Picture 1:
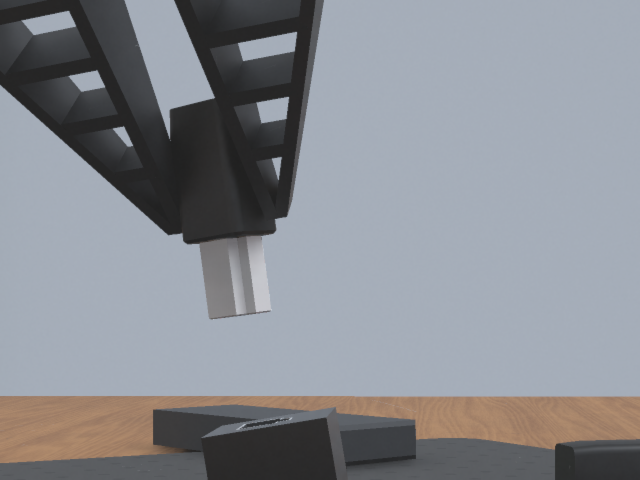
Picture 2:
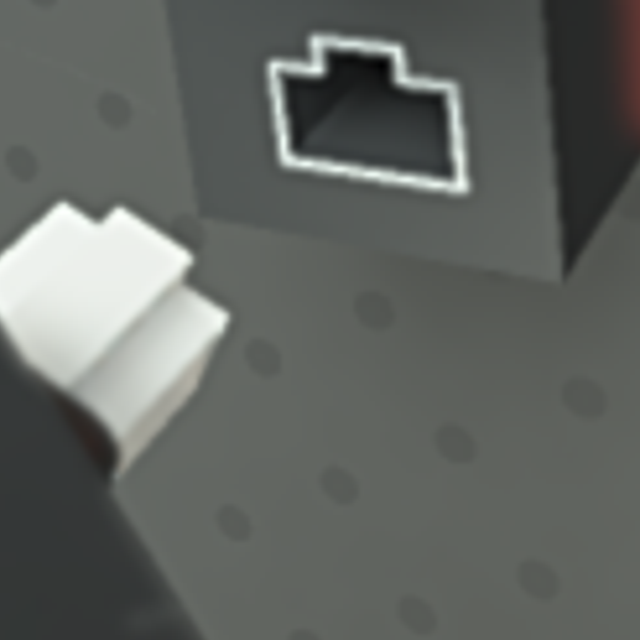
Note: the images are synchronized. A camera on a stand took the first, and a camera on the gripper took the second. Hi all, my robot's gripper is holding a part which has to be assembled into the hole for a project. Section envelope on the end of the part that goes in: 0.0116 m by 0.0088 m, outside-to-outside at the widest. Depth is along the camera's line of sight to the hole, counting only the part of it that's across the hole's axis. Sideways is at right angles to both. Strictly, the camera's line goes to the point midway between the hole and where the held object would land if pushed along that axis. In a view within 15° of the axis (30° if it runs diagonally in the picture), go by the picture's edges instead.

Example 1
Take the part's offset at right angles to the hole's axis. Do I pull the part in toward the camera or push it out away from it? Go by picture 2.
Pull it in toward the camera, 4.6 mm.
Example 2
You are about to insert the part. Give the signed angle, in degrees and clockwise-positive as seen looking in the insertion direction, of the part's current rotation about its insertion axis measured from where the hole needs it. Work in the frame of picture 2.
+28°
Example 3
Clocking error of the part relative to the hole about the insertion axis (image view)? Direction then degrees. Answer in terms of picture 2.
CW 28 deg
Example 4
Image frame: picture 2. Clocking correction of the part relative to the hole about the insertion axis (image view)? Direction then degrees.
CCW 28 deg
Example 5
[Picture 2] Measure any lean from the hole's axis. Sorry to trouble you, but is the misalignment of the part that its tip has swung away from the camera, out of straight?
Yes
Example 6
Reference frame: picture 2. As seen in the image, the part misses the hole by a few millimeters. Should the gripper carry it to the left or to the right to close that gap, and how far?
To the right, 3.7 mm
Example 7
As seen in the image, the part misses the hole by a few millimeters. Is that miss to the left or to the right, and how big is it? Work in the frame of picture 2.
To the left, 3.7 mm
